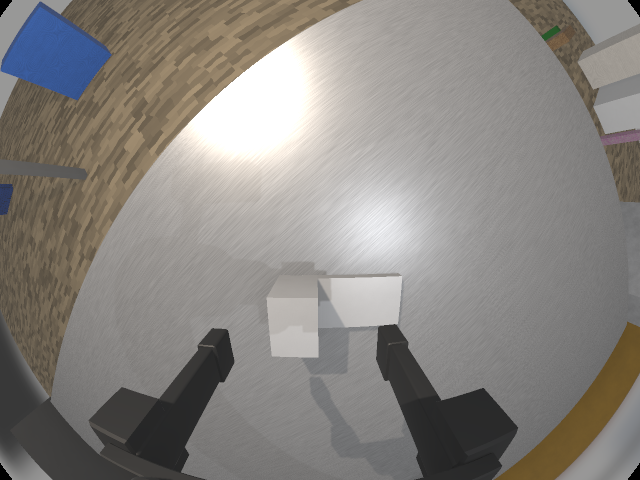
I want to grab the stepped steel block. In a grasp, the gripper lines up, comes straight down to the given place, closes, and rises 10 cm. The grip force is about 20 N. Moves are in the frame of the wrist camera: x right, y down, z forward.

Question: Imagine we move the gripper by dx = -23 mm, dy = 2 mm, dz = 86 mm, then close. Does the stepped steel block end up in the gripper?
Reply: Yes

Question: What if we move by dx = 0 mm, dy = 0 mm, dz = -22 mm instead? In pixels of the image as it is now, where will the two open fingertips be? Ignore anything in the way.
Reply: (216, 365) and (387, 363)

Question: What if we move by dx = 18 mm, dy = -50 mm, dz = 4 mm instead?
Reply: (262, 253) and (412, 247)

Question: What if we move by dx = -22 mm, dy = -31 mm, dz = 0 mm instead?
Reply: (190, 287) and (335, 286)

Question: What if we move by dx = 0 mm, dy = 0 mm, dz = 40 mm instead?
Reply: (251, 322) and (363, 319)
